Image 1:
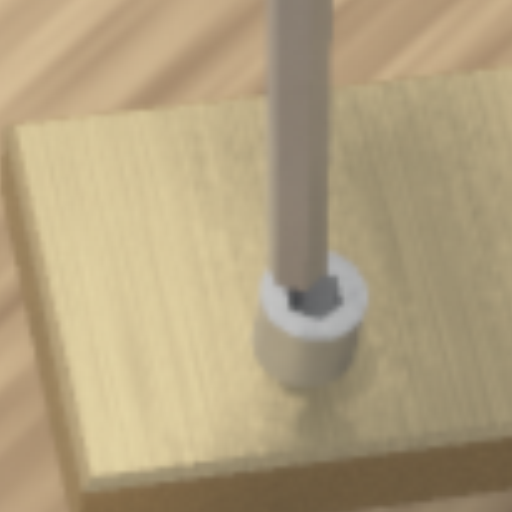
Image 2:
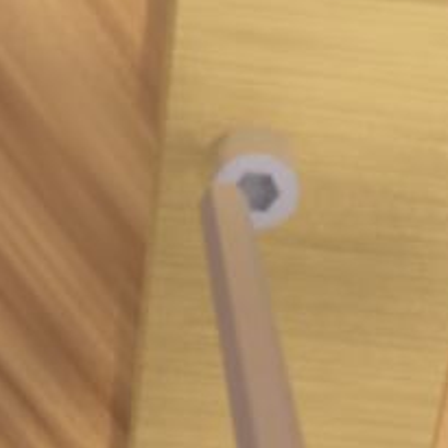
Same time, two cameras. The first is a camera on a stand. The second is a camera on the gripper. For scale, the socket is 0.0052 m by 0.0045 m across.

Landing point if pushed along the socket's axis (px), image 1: (284, 334)
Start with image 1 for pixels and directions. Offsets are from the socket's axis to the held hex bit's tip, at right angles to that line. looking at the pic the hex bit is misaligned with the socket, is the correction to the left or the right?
to the right
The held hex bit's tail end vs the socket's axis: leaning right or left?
Left
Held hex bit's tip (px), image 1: (296, 270)
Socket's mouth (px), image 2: (255, 191)
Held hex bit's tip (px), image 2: (222, 201)
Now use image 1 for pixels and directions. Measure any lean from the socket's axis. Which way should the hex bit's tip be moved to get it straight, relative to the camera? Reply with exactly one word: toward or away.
away
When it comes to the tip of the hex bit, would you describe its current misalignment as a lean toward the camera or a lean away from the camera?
Toward
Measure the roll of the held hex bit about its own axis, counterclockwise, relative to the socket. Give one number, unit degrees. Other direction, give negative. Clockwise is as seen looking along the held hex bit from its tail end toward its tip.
6.2
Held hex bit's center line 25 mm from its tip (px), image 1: (298, 42)
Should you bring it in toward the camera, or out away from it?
Out away from it
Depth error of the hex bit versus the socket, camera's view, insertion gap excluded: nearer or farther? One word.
nearer
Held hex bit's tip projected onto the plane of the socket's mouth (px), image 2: (225, 160)
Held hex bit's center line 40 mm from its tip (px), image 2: (266, 428)
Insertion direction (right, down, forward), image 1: [-0.06, 0.39, 0.92]
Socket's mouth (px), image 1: (313, 294)
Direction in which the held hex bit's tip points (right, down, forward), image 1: [0.05, 0.47, 0.88]
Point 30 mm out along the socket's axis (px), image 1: (361, 55)
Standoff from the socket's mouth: 9 mm
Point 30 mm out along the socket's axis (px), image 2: (252, 358)
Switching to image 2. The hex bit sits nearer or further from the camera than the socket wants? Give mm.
Nearer, 3 mm.
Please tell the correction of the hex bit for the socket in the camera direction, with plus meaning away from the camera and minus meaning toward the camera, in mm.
+3 mm
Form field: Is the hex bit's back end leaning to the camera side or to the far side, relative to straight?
The back end leans 4.7° to the camera side.
